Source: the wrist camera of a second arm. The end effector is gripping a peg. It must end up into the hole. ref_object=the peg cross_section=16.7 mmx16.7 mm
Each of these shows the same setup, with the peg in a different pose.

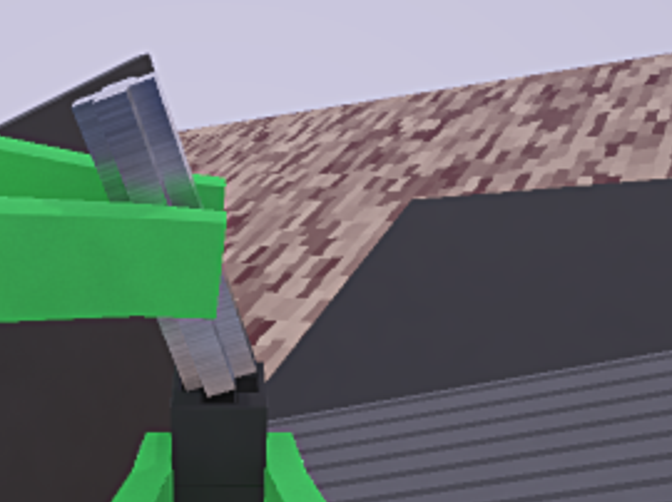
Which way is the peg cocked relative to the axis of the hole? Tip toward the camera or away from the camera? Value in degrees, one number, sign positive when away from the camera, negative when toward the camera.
-1
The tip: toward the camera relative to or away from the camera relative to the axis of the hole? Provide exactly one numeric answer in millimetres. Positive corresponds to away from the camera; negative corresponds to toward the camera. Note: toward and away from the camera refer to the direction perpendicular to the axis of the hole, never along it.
-2
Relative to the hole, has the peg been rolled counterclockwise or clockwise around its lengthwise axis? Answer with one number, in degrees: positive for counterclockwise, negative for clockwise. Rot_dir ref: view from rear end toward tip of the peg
0
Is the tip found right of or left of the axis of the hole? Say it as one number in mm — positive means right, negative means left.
+1
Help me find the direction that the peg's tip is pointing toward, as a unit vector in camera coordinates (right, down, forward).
[0.32, 0.81, 0.49]

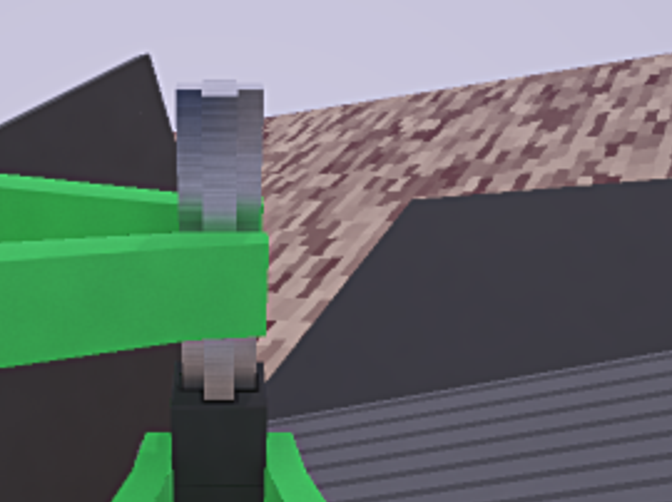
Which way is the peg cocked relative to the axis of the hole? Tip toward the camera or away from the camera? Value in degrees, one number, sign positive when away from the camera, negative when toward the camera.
0
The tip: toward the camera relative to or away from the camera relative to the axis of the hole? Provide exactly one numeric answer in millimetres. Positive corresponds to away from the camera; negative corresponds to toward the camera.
0
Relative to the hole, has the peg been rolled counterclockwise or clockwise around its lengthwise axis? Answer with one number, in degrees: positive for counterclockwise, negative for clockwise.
0
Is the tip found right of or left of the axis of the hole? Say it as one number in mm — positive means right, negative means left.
0
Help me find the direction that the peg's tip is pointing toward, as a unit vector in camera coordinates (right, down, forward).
[0.00, 0.85, 0.53]

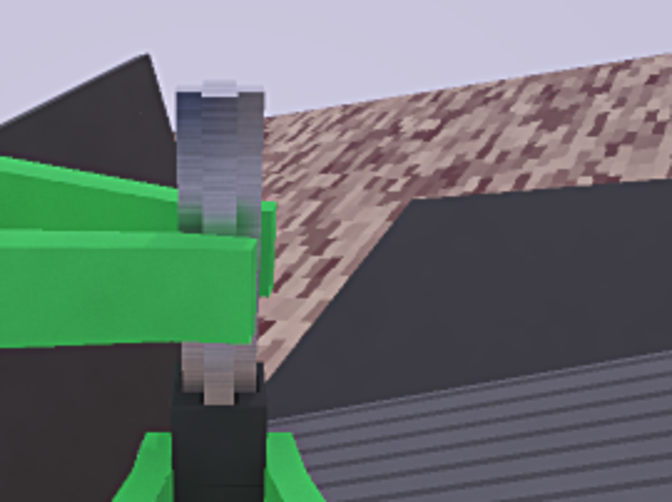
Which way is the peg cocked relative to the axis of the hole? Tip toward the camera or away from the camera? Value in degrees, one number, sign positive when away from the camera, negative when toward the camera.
0
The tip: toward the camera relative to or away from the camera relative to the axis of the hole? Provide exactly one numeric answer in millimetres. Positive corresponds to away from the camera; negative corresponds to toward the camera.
-2
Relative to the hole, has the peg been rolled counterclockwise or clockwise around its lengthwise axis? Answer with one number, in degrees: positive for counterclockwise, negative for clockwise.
0
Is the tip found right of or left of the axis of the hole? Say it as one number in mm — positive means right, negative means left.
0
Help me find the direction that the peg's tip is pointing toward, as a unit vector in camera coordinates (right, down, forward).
[0.00, 0.85, 0.53]

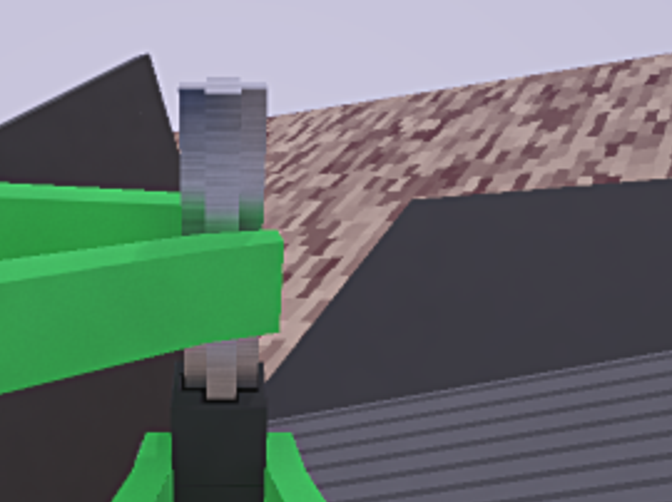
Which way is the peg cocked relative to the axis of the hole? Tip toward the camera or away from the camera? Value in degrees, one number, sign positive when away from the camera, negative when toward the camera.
0
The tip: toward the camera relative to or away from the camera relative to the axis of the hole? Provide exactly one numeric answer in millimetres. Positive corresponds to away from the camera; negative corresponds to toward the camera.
0
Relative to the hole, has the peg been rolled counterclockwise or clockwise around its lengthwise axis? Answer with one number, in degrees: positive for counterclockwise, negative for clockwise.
0
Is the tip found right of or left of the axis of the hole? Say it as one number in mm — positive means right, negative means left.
0
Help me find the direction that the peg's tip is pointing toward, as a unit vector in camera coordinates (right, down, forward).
[0.00, 0.84, 0.54]

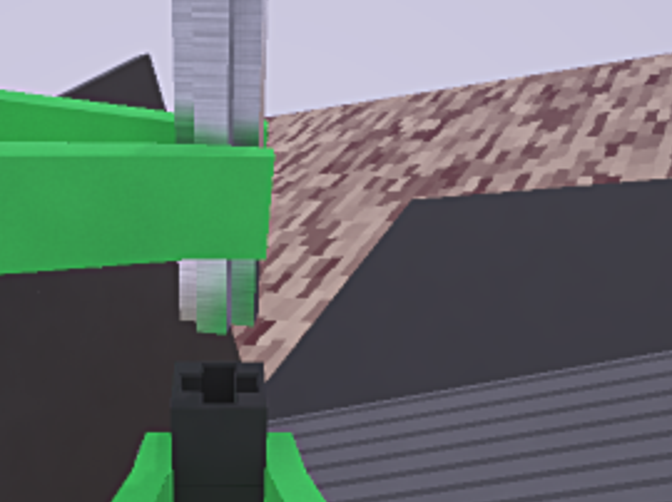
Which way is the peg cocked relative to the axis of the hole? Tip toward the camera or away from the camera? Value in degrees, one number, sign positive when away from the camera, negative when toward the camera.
0
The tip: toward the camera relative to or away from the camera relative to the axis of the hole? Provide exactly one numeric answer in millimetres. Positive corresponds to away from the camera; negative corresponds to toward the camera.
+2
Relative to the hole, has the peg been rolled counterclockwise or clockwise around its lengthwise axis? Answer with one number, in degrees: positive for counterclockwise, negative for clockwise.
-12
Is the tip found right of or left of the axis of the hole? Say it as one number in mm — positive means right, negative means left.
0
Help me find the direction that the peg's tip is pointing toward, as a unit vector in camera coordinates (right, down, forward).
[0.00, 0.85, 0.53]

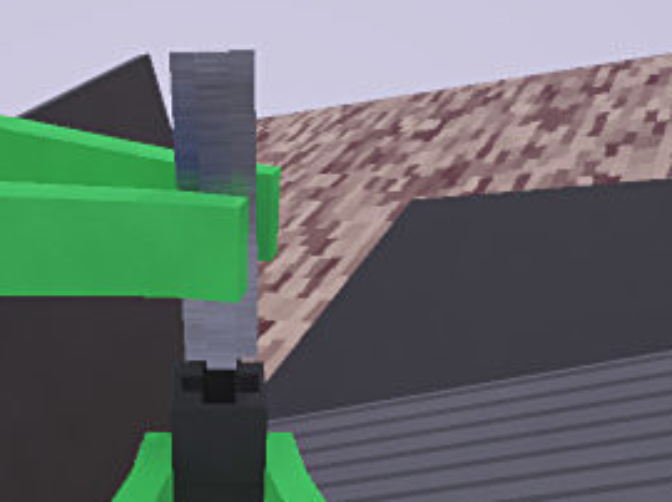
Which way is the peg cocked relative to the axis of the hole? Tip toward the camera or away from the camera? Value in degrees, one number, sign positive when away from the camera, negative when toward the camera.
-5
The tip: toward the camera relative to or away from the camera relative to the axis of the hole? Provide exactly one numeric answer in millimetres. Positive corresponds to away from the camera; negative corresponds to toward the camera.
+3
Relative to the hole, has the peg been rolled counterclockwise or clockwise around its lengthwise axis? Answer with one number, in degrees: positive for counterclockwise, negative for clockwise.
0
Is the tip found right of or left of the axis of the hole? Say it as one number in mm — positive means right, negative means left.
+1
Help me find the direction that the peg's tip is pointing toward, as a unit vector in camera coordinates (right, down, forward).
[0.03, 0.89, 0.46]
